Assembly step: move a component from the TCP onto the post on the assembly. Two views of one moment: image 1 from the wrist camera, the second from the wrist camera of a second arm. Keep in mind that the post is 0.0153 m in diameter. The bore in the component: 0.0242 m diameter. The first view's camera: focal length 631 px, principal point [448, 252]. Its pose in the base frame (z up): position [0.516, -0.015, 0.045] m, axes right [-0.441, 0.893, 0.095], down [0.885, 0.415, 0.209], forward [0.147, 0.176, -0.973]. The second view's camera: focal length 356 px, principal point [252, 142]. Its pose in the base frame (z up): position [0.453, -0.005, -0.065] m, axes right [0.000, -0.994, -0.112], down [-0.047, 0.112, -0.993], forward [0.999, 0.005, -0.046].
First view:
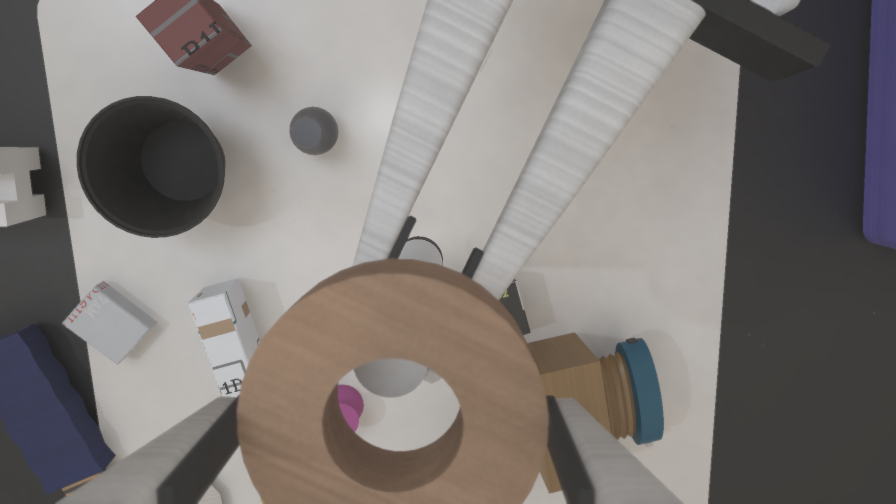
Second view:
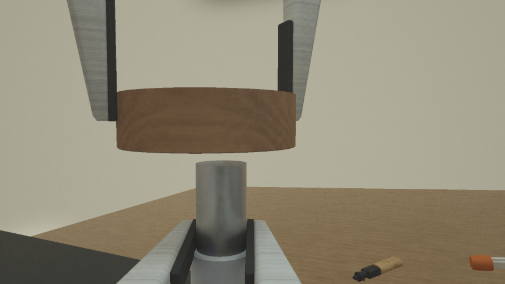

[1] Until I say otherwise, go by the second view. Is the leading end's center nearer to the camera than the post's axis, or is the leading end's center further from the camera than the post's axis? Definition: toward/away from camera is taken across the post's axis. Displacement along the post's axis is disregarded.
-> further

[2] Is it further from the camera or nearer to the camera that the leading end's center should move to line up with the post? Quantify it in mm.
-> nearer, 3.6 mm

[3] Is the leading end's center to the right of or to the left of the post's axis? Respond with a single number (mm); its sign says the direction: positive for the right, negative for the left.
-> -3.7

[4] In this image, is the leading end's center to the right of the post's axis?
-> no

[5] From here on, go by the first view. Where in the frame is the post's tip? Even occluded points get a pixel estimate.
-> [390, 361]

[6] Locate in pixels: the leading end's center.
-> [399, 392]

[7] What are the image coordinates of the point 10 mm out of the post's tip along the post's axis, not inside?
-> [385, 378]

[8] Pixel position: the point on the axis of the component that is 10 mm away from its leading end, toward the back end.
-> [395, 413]

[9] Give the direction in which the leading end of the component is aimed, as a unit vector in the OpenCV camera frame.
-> [0.00, -0.15, 0.99]

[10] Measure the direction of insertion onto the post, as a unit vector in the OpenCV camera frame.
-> [0.00, -0.15, 0.99]

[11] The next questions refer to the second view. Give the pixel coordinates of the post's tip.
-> [221, 163]

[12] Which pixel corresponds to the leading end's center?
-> [208, 146]

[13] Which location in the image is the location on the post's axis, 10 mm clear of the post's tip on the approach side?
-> [221, 129]

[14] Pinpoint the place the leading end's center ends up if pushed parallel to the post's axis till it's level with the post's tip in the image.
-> [209, 161]

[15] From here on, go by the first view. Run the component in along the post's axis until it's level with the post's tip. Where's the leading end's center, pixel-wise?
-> [401, 383]
